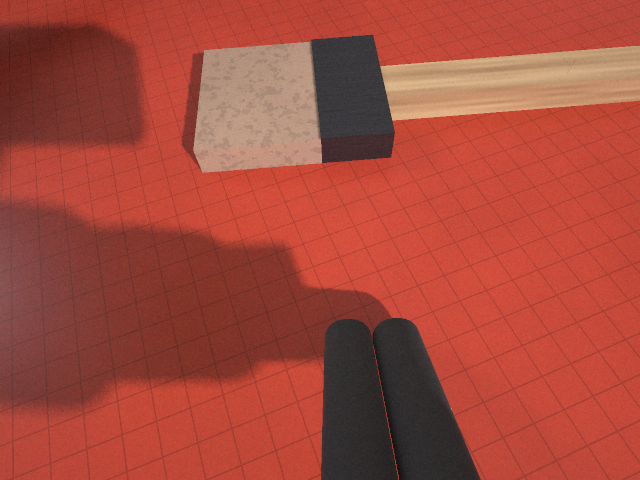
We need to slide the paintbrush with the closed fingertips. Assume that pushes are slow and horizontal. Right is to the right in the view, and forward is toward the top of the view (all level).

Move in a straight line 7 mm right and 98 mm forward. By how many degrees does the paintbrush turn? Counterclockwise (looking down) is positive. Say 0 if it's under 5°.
0
